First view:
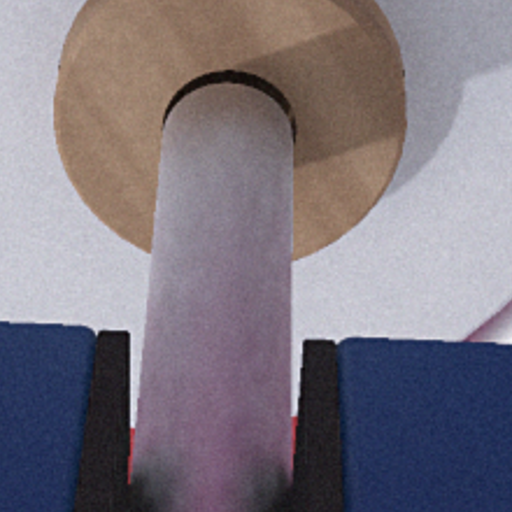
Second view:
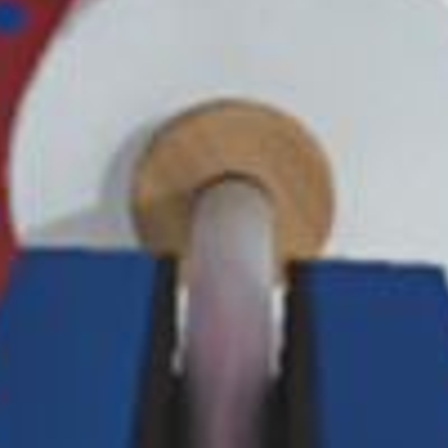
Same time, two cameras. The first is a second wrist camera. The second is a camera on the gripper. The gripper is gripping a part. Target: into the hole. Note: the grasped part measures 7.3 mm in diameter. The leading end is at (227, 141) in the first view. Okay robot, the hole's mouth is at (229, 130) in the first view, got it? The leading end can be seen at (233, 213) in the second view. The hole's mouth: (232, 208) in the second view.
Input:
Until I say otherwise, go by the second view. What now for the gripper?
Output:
It's lined up and straight, so guide it straight in.
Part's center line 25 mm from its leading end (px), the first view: (213, 437)
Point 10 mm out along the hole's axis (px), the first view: (224, 234)
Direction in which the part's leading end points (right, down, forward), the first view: [0.04, -0.71, 0.70]
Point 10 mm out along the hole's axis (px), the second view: (230, 257)
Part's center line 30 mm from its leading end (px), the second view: (225, 394)
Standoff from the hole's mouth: 0.11 cm
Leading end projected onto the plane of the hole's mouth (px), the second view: (233, 208)
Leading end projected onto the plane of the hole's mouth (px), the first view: (227, 130)
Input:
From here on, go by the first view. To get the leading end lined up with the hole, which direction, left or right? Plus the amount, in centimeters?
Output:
Right, 0.01 cm
